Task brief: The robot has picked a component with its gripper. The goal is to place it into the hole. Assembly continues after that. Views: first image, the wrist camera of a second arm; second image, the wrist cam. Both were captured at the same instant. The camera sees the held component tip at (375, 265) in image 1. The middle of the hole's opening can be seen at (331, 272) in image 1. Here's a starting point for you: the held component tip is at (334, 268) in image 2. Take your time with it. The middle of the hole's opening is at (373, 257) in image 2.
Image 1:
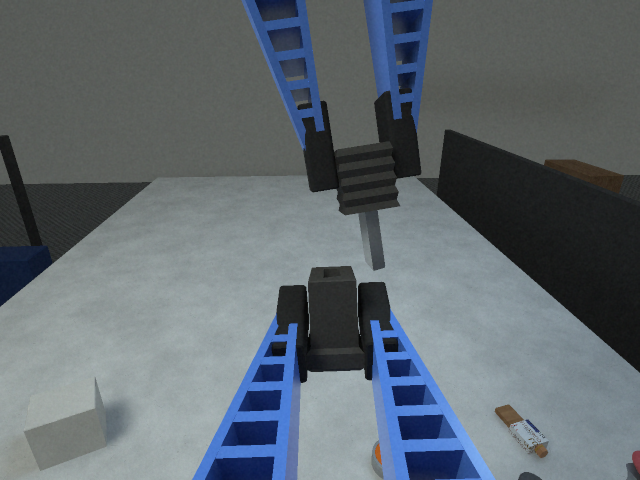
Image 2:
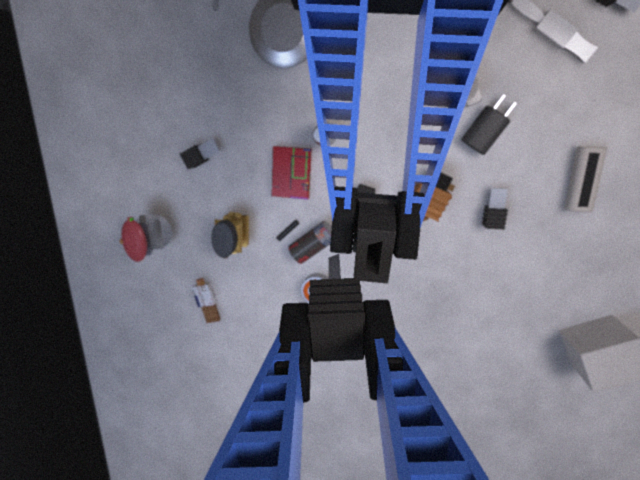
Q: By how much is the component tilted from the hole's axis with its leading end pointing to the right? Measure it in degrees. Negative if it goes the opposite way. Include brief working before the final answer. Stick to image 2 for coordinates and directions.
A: Leading end at (334, 268)
30 mm back along its center line: (336, 318)
If it were straight, that would be at (326, 322)
The difference has a component of 9.9 px to the right
At about 2.89 px/mm, that's 9.9 / 2.89 = 3.4 mm
Its back end leans asin(3.4 / 30) = 7° that way, so its leading end points to the left
So: -7
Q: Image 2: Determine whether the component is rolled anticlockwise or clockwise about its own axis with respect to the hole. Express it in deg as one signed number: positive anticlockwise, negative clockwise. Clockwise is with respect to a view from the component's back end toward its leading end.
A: 5
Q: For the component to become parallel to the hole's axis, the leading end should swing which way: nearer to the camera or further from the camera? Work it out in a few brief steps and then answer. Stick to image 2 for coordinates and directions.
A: Leading end at (334, 268)
30 mm back along its center line: (336, 318)
If it were straight, that would be at (326, 322)
The difference has a component of 4.1 px nearer to the camera
At about 2.04 px/mm, that's 4.1 / 2.04 = 2.0 mm
Its back end leans asin(2.0 / 30) = 4° that way, so its leading end points further from the camera
So: Nearer
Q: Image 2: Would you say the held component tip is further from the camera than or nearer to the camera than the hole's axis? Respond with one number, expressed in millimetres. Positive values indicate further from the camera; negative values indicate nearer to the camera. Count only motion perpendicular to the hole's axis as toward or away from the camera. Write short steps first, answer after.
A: Image 2: leading end at (334, 268), hole at (373, 257)
Image 1: leading end at (375, 265), hole at (331, 272)
Let g be the gap along the axis, d the offset away from image 2's camera, and s the offset to the right in image 2
s ≈ -15.4 mm
In image 2 it looks 4.8 mm out along the axis: 0.6 g + 0.8 d + 0.06 s = 4.8
In image 1 it looks 2.0 mm out along the axis: 0.98 g + 0.18 d = 2.0
Solving: g = 0.8 mm, d = 6.5 mm
So: 6.5
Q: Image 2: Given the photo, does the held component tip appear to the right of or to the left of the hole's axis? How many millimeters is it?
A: Left, 15.4 mm
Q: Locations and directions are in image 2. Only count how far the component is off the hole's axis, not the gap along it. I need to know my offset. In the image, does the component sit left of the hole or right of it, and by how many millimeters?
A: Left of it, 15.4 mm
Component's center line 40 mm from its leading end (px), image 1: (359, 149)
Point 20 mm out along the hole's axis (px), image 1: (329, 212)
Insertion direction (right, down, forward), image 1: [0.04, 0.99, 0.09]
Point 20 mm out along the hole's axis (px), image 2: (372, 291)
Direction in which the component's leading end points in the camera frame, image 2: [0.00, -0.51, 0.86]
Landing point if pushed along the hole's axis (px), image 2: (334, 267)
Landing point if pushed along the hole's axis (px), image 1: (375, 267)
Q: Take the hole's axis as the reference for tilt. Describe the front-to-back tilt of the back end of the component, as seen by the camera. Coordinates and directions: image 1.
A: Leaning toward the camera
